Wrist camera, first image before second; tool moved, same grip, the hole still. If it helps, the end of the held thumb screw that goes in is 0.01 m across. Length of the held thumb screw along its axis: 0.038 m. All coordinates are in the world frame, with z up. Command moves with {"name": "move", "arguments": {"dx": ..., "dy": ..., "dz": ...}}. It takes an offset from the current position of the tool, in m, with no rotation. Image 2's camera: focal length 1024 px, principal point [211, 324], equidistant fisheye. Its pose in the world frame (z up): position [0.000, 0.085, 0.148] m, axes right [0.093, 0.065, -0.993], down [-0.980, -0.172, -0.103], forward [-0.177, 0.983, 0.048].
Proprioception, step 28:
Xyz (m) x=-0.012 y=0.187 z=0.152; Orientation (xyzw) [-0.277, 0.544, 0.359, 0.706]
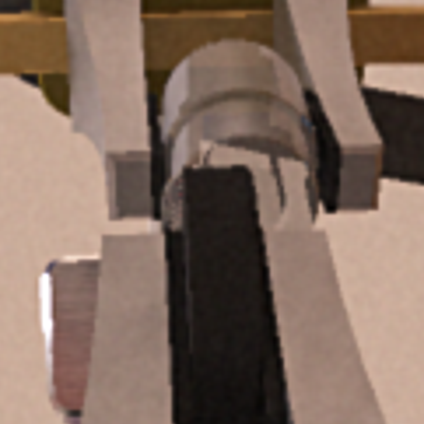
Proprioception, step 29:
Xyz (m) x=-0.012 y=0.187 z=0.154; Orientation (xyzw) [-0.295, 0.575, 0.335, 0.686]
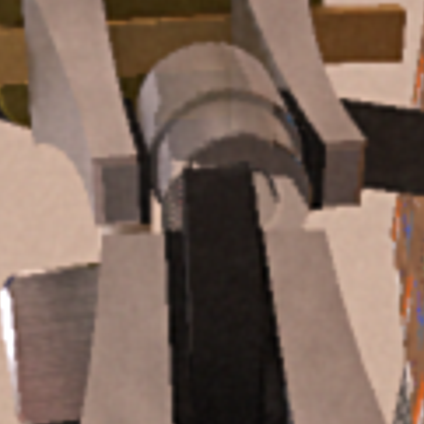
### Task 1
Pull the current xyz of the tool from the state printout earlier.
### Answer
x=-0.012 y=0.187 z=0.154
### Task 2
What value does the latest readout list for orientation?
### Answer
[-0.295, 0.575, 0.335, 0.686]
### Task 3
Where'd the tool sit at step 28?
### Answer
x=-0.012 y=0.187 z=0.152
